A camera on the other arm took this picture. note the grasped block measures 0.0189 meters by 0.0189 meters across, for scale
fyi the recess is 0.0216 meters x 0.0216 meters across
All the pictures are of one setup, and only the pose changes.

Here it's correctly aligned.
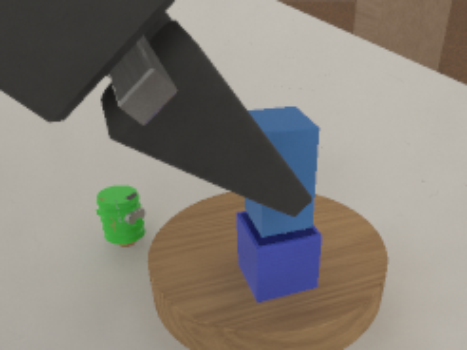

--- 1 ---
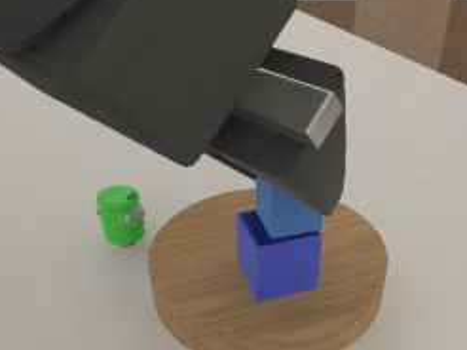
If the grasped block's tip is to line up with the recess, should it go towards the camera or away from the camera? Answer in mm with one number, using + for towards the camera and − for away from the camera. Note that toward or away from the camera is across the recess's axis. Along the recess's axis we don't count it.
+1.6
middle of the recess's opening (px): [278, 223]
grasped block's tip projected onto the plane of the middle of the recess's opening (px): [288, 221]
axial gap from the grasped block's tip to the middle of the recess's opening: 0.1 mm

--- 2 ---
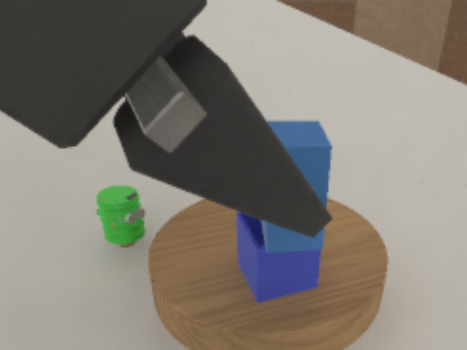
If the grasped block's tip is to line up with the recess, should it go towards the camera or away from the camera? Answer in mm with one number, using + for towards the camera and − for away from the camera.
-9.5
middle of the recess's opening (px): [278, 223]
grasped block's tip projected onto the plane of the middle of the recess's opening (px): [290, 239]
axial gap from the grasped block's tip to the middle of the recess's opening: 1.5 mm

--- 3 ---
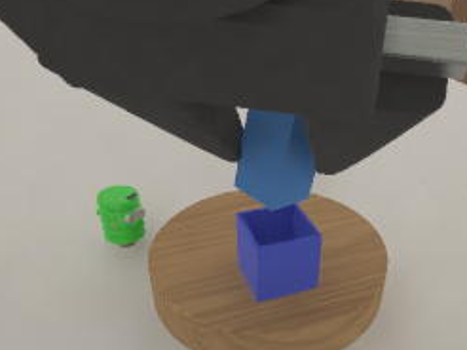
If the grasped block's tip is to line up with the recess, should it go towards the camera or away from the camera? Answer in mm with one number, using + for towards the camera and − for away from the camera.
+1.9
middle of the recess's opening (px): [278, 223]
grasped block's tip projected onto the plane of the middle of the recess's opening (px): [271, 220]
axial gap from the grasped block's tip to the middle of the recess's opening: 11.4 mm

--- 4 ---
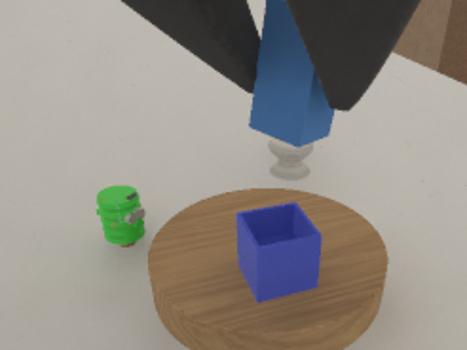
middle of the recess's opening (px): [278, 223]
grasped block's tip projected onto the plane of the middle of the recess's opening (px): [286, 224]
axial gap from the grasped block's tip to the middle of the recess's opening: 35.6 mm

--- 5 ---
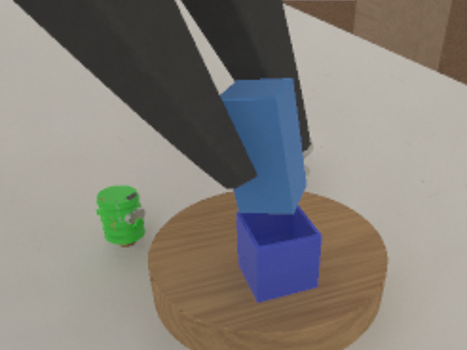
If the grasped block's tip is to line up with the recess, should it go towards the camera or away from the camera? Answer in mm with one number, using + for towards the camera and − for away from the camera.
-4.1
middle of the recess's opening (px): [278, 223]
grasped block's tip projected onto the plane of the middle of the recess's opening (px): [273, 230]
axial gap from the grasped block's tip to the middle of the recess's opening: 12.6 mm
